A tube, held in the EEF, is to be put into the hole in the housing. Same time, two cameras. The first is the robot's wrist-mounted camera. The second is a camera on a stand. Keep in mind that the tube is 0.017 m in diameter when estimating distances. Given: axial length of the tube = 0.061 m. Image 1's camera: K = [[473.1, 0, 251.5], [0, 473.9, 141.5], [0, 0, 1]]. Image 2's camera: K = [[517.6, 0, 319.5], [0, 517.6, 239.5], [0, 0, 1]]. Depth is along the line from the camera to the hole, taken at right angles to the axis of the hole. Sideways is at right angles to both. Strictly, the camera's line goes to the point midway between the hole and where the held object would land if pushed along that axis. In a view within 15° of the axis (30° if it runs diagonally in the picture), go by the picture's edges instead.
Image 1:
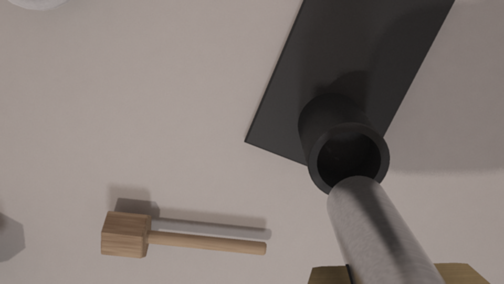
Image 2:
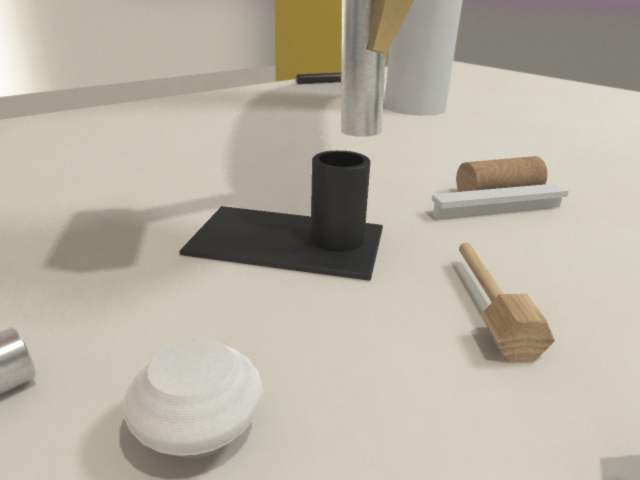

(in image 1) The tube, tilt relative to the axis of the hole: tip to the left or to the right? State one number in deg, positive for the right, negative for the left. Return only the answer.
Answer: -1
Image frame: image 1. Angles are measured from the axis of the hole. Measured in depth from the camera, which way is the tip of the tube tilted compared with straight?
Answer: Away from the camera
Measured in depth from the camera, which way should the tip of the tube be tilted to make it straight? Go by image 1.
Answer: Toward the camera
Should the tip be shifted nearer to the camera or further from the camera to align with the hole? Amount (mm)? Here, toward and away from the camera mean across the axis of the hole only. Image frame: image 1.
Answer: nearer, 7.4 mm
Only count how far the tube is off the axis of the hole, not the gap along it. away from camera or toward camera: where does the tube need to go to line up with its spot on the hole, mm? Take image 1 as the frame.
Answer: toward camera, 7.4 mm
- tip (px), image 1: (356, 204)
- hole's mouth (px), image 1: (348, 162)
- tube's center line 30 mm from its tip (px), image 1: (384, 261)
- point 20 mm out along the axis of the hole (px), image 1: (362, 190)
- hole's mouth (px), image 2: (341, 159)
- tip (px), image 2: (361, 130)
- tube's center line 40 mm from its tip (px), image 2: (364, 26)
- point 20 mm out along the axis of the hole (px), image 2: (343, 111)
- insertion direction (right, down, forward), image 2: [-0.03, 0.88, 0.47]
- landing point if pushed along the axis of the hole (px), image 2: (359, 158)
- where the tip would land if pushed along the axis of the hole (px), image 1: (349, 186)
